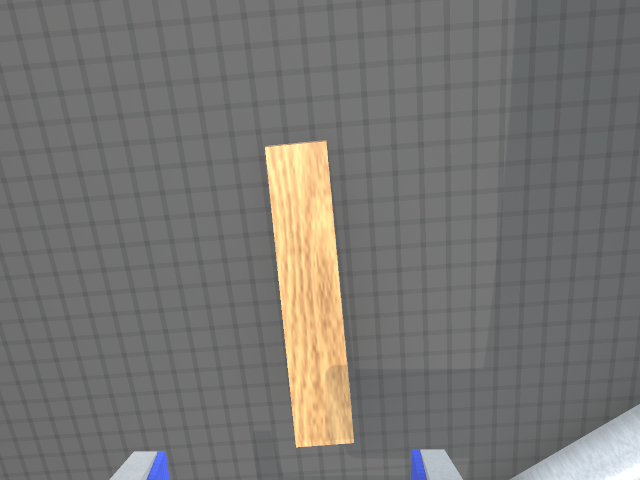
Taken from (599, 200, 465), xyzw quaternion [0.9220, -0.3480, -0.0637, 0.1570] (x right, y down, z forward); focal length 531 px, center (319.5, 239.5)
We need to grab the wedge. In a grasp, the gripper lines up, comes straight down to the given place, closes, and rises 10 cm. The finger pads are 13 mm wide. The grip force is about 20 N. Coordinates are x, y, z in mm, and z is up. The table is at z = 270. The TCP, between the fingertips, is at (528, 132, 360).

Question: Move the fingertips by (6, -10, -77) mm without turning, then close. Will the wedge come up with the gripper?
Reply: Yes

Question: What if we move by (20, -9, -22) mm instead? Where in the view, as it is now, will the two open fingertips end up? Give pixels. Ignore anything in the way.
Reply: (261, 395) and (474, 393)
